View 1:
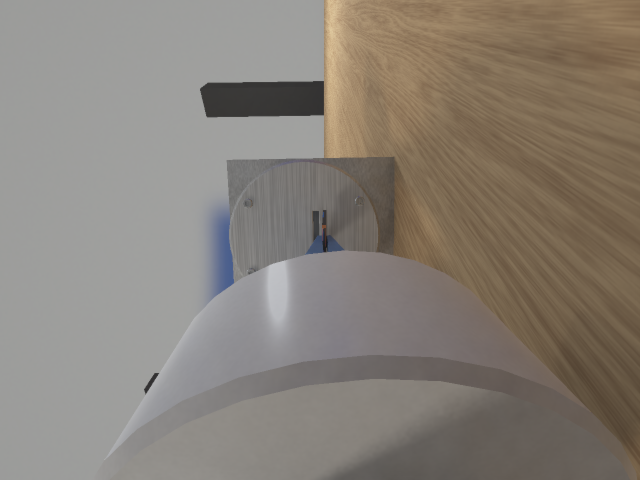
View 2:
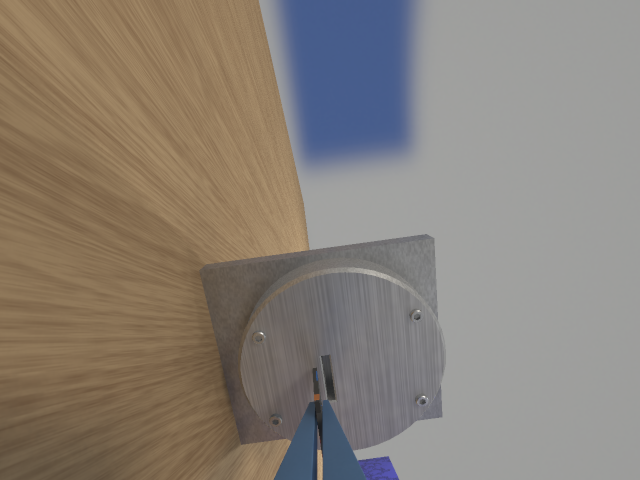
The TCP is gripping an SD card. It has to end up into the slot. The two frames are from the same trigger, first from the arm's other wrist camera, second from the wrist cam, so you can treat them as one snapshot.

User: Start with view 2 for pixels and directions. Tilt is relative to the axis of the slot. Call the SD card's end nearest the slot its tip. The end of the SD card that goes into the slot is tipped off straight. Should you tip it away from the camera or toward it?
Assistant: toward
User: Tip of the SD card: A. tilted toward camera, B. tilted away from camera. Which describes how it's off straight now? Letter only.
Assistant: B
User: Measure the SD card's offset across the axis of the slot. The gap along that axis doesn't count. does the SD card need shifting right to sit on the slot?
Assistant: yes
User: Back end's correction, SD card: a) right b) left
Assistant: b
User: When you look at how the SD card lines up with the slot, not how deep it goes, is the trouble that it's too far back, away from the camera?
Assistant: Yes
